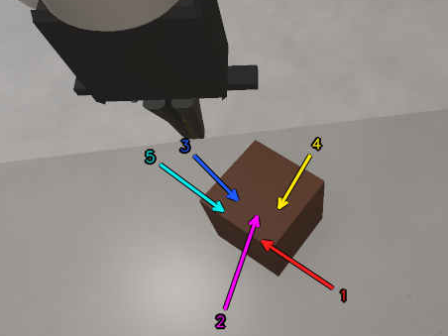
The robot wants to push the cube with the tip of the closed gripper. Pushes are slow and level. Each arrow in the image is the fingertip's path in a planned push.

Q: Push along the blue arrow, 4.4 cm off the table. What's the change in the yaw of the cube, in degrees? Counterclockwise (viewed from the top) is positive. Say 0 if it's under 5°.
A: 16
